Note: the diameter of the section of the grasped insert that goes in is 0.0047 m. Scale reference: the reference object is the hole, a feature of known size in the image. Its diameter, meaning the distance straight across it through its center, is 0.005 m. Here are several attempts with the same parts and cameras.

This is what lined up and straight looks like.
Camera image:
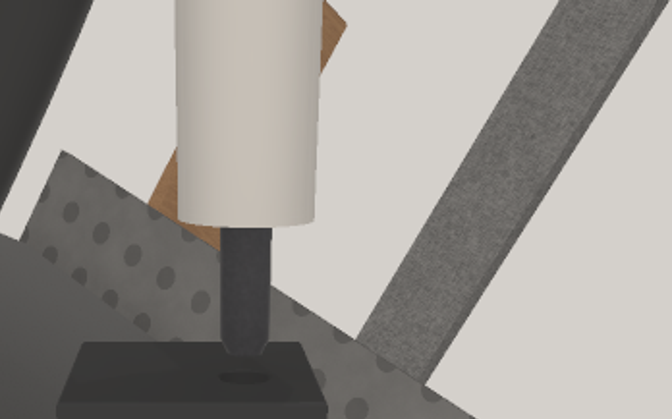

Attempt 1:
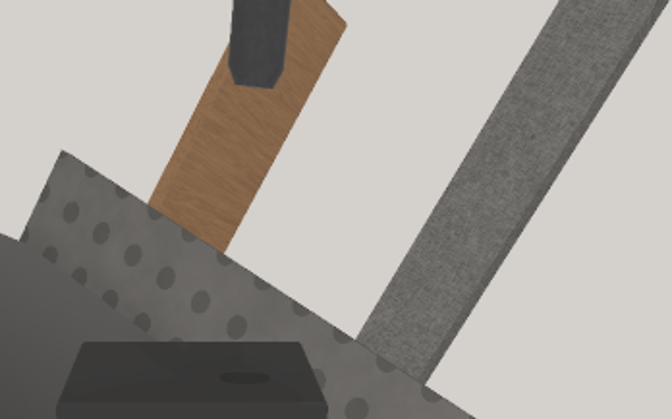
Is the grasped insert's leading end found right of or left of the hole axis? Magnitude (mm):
right, 0.5 mm
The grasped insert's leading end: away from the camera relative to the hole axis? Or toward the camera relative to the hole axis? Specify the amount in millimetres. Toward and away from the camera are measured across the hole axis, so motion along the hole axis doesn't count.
toward, 1.8 mm
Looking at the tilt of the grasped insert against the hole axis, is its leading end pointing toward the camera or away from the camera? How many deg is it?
toward, 1.9°

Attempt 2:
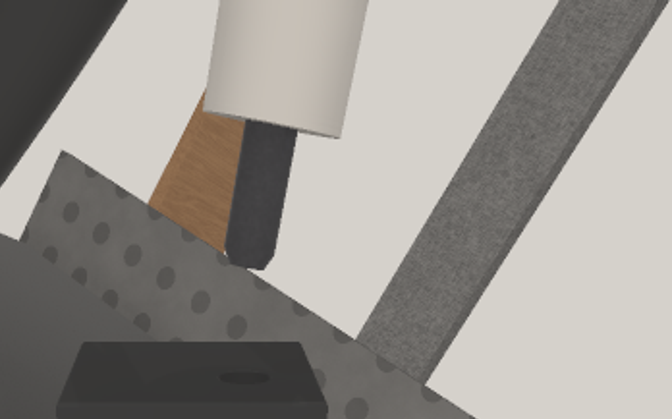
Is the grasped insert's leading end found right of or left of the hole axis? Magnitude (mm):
right, 0.1 mm
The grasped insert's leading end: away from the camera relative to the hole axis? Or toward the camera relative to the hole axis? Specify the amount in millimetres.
0.0 mm
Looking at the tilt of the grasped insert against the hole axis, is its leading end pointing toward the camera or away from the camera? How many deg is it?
toward, 3.5°

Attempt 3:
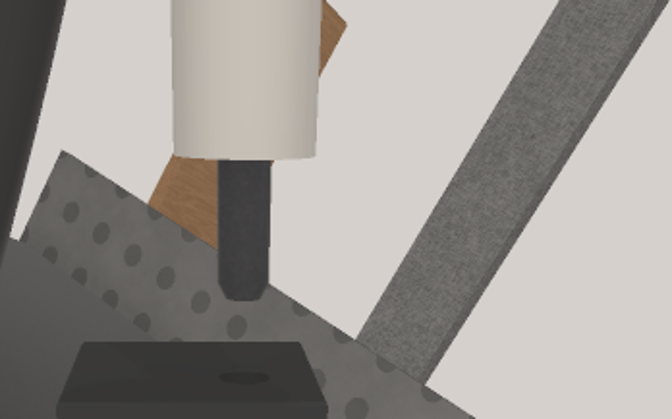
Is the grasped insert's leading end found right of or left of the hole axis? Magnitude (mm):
left, 0.2 mm
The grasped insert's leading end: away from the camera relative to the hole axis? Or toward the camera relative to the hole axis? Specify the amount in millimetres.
toward, 1.6 mm
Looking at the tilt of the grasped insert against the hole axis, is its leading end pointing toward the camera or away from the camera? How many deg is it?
0.0°

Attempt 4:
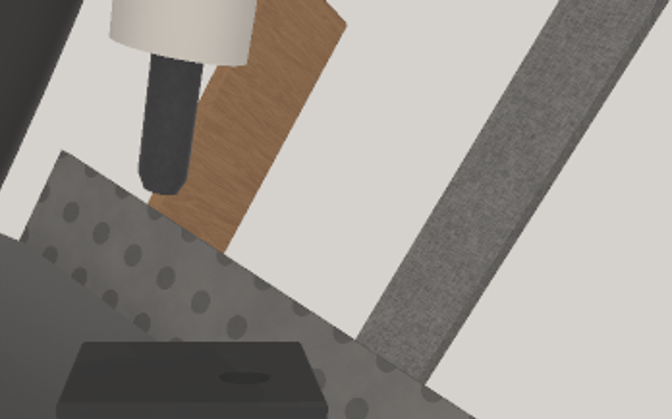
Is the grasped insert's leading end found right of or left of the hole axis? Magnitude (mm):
left, 7.9 mm
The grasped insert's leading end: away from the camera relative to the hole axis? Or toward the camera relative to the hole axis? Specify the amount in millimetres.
away, 6.6 mm
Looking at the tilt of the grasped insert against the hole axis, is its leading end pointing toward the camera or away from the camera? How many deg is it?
away, 8.3°

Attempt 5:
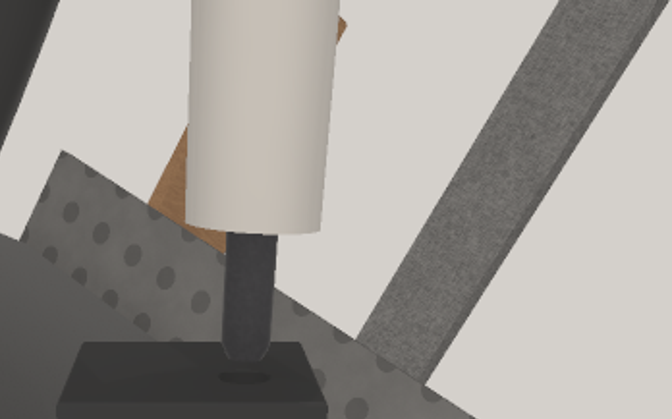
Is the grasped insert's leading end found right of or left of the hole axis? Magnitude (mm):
0.0 mm
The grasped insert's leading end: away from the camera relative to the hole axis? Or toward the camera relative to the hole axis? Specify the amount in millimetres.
toward, 0.1 mm
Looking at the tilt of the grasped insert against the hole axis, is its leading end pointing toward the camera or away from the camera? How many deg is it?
toward, 0.5°

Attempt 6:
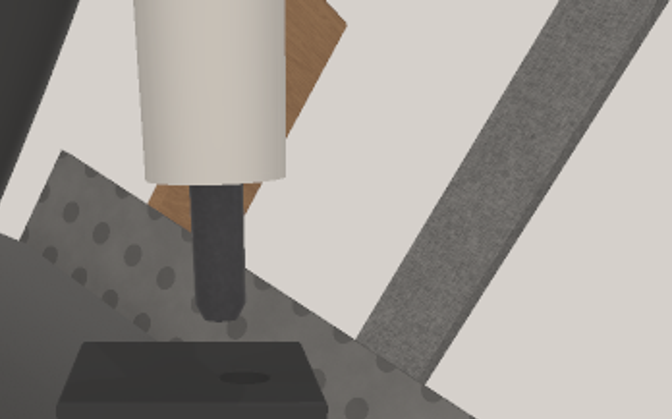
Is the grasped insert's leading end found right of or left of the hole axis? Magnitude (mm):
left, 2.2 mm
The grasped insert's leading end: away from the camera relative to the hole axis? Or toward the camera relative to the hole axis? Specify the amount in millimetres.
toward, 1.7 mm
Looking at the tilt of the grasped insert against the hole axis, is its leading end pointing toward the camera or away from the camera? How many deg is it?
away, 0.6°

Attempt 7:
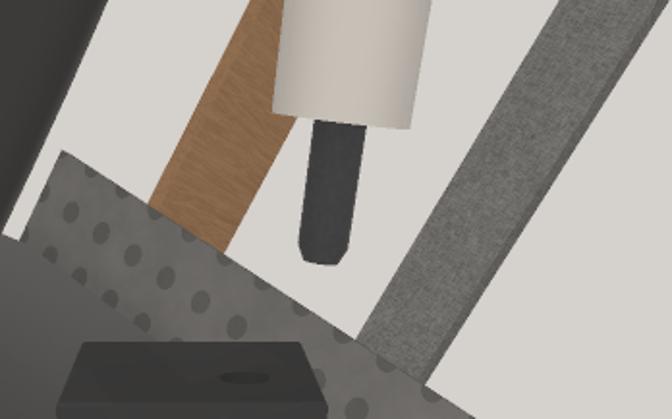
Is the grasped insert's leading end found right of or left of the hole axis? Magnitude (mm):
right, 7.0 mm
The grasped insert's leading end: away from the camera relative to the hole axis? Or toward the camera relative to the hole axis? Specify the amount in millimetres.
away, 2.0 mm
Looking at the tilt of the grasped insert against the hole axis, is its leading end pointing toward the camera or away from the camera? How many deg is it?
0.0°
